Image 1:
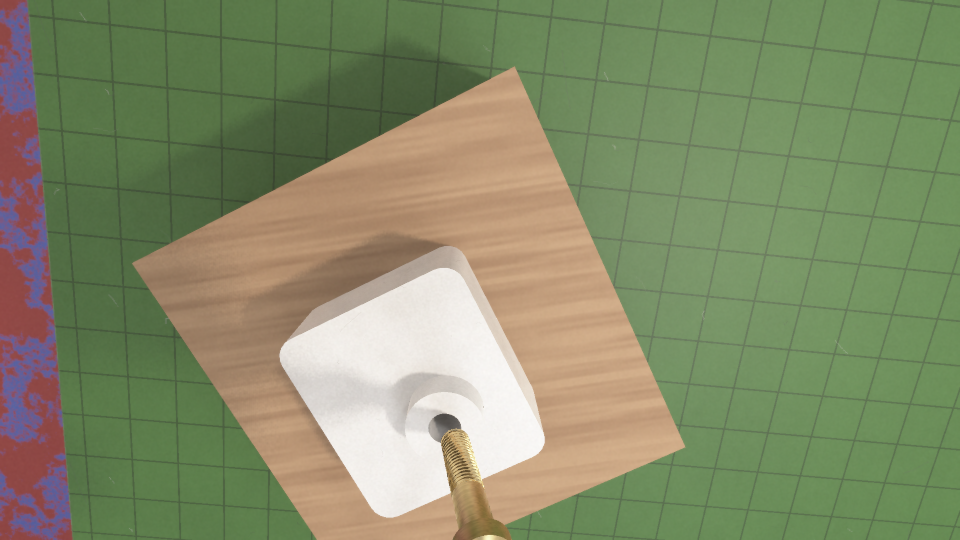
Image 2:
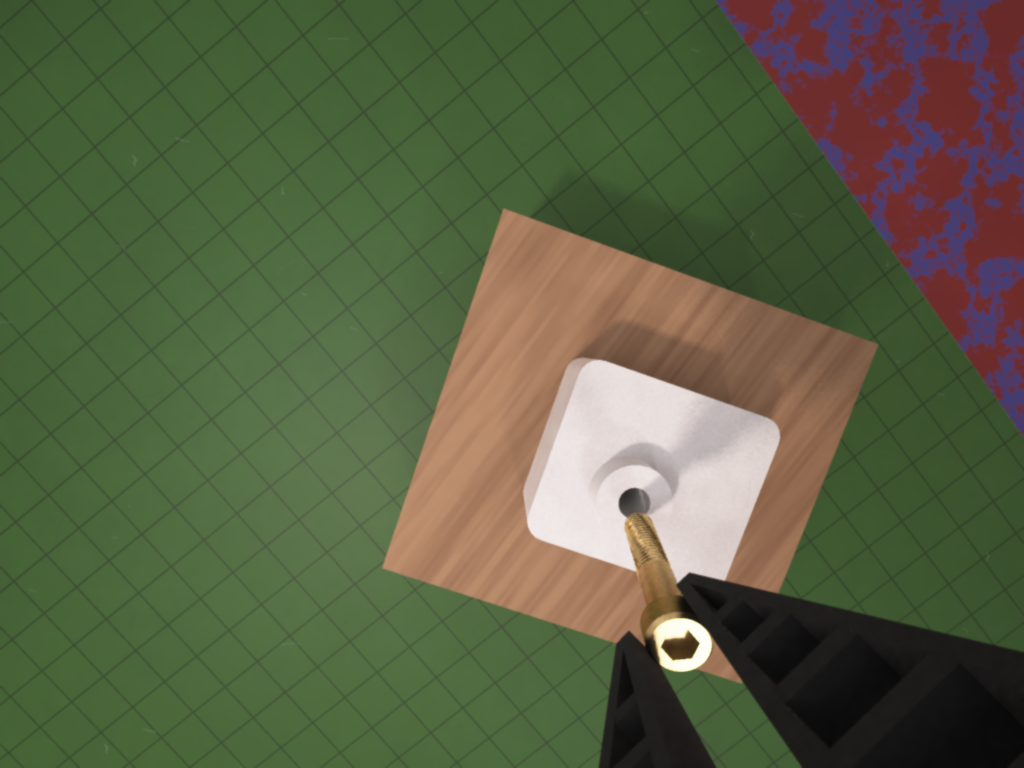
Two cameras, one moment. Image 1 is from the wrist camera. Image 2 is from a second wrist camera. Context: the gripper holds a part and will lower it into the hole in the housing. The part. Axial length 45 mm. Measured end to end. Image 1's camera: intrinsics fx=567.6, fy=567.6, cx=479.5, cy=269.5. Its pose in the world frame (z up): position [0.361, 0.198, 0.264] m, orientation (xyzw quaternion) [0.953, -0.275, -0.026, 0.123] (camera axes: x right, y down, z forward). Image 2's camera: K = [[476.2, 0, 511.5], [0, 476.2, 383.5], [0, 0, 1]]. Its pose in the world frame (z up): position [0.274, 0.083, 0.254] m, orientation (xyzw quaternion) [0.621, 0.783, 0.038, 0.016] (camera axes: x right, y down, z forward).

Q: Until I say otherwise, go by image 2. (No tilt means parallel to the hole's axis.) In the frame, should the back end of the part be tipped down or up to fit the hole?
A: up

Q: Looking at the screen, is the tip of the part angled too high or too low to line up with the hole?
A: Too high

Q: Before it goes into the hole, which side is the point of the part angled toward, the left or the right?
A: It's angled toward the right.

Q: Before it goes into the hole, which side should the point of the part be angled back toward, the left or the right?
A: It should be angled back toward the left.

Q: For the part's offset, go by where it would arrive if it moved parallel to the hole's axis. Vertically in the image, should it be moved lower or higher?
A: Higher

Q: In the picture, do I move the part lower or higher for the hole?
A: Move it higher in the picture.

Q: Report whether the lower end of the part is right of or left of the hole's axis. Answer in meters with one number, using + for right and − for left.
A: -0.0013
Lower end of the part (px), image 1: [455, 441]
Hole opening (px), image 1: [444, 428]
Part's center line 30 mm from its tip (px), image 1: [473, 514]
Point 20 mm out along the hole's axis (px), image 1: [441, 470]
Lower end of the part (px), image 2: [638, 525]
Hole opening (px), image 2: [634, 503]
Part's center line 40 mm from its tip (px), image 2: [673, 625]
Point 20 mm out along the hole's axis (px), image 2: [656, 529]
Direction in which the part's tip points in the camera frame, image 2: [0.09, -0.19, 0.98]
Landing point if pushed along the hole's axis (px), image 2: [629, 514]
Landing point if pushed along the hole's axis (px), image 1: [455, 424]
